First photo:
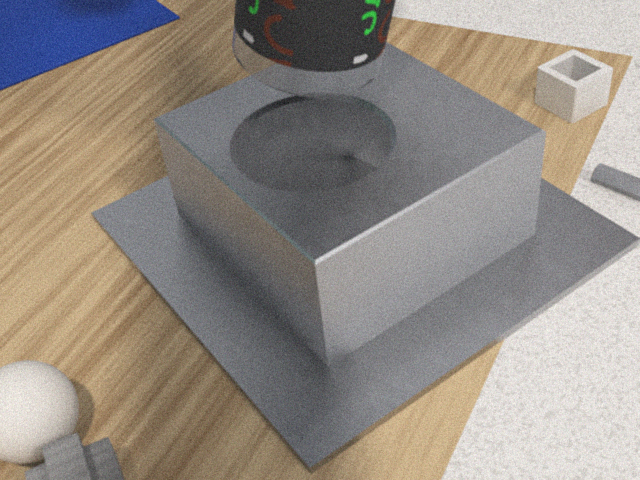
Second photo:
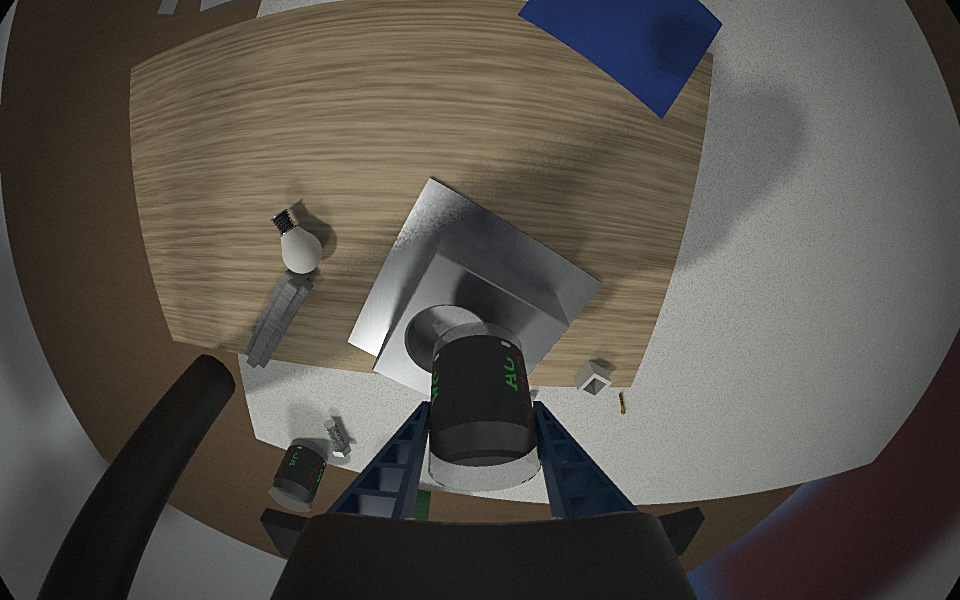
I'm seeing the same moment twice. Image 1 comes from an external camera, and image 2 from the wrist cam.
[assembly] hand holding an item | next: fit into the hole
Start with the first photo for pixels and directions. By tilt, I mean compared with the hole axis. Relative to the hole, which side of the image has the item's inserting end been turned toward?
Left
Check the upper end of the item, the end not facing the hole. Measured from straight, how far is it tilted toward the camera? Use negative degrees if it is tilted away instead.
3.4°
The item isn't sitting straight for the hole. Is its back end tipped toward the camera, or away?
Toward
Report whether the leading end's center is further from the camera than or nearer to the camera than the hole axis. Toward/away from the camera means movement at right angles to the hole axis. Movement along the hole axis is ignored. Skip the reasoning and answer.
Further
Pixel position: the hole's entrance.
(312, 138)
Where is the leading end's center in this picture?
(306, 56)
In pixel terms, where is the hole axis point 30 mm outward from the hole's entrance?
(302, 54)
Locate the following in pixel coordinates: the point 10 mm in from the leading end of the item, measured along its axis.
(310, 29)
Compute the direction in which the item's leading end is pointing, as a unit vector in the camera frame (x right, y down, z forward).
[-0.15, 0.71, 0.69]
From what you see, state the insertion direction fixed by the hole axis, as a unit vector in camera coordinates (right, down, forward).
[0.08, 0.74, 0.67]
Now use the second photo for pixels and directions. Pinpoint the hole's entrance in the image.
(447, 343)
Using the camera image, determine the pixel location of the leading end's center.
(477, 351)
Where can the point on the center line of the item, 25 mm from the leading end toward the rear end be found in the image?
(479, 389)
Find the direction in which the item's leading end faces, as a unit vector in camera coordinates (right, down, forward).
[-0.05, -0.65, 0.76]
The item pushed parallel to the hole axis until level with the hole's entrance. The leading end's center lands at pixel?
(477, 332)
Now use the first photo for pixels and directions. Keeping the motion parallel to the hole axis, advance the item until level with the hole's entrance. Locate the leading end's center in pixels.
(311, 104)
